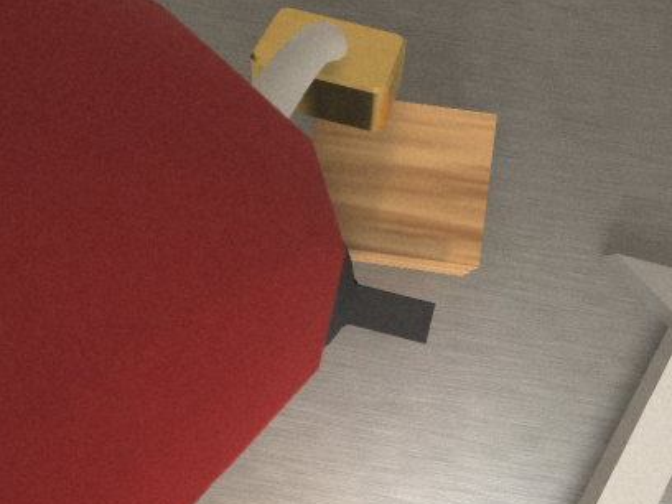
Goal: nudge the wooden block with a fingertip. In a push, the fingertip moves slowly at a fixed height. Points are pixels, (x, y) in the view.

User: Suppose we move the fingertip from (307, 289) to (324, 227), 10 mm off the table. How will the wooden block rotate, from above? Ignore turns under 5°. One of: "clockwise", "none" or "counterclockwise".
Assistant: clockwise
